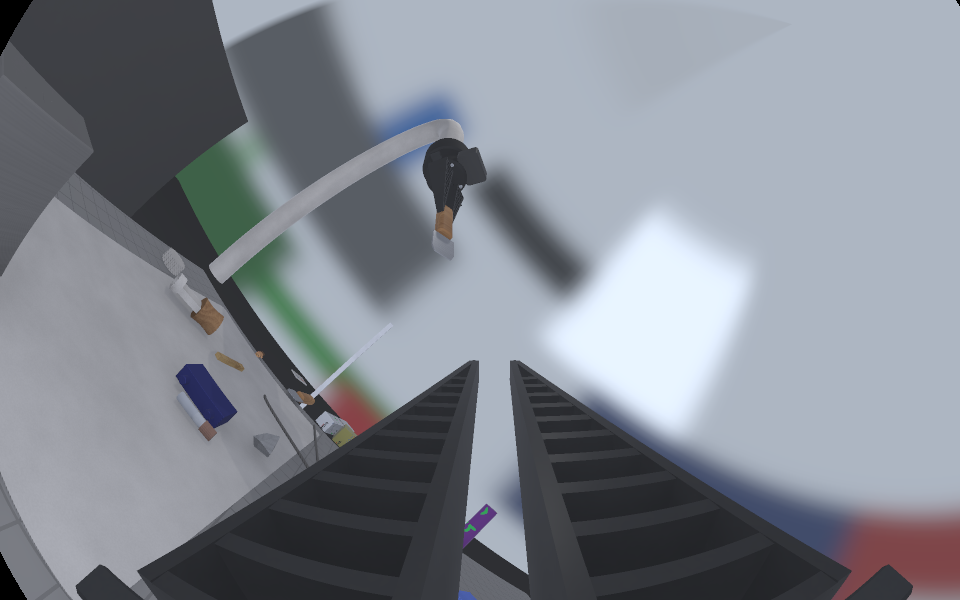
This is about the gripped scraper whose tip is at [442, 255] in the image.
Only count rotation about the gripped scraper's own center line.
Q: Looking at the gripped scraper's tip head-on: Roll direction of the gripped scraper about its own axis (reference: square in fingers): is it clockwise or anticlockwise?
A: Anticlockwise
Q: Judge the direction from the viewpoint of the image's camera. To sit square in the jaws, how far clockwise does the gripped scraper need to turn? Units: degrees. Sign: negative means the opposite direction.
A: 31
